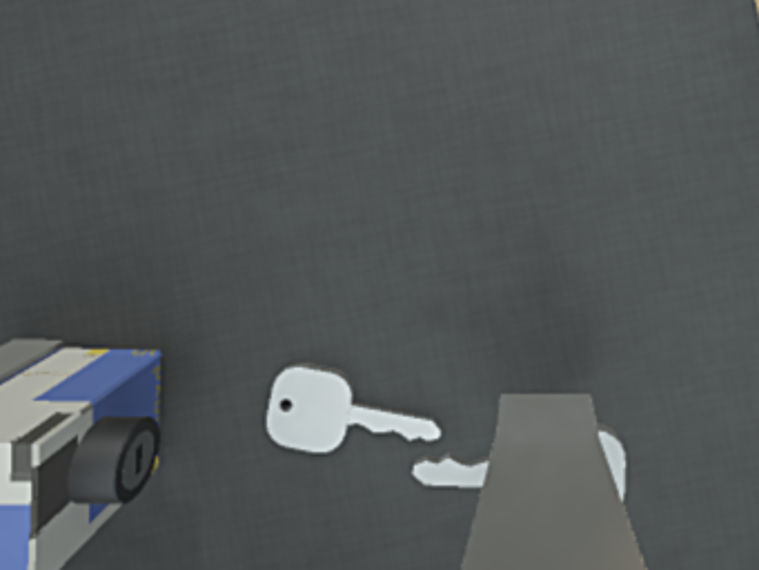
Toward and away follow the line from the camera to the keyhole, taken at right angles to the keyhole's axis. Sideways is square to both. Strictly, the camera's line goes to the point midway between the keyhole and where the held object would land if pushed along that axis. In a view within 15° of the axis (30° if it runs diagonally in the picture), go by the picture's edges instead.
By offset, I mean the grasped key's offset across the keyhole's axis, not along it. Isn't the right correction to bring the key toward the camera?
No

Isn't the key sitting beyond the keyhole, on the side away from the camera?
No
